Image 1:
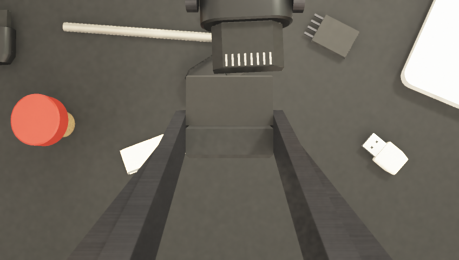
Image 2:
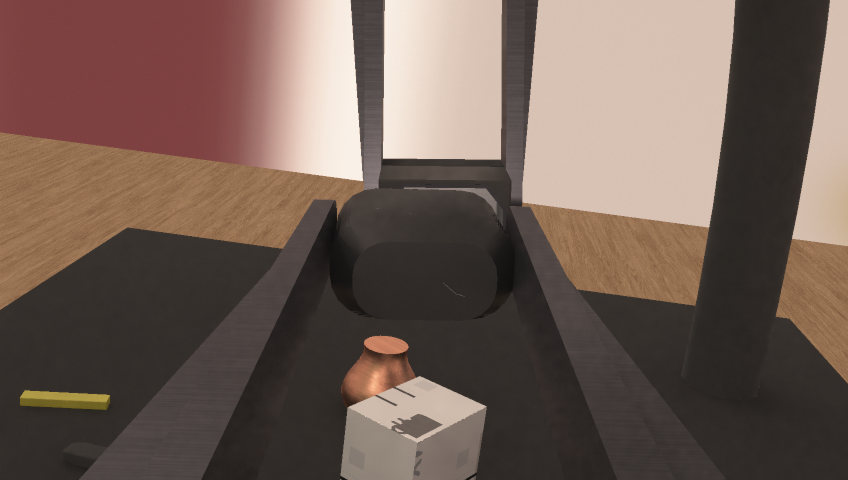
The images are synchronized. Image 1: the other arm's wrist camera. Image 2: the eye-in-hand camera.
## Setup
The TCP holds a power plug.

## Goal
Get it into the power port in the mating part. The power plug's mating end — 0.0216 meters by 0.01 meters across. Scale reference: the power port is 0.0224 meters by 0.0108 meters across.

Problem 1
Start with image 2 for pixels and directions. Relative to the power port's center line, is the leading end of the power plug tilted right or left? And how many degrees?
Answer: 2 degrees left

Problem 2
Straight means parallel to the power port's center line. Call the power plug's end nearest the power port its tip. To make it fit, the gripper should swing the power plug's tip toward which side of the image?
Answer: Right
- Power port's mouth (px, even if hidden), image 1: (229, 78)
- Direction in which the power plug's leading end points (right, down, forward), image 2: [-0.05, -0.26, 0.96]

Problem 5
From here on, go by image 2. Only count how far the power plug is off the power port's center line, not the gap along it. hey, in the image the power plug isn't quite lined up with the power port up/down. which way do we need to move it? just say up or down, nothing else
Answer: down
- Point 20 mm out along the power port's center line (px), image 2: (448, 243)
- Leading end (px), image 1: (248, 69)
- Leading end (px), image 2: (414, 214)
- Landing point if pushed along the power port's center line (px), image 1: (248, 78)
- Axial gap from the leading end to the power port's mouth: 2.7 mm
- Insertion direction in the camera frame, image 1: [0.00, 1.00, -0.05]
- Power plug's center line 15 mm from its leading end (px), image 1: (246, 21)

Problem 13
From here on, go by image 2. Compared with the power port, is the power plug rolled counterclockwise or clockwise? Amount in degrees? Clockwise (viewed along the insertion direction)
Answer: 1 degree clockwise

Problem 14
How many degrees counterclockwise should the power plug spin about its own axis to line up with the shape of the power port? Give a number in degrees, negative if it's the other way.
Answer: +1
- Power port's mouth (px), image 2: (444, 215)
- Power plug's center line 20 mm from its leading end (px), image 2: (419, 243)
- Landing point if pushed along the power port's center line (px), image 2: (414, 211)
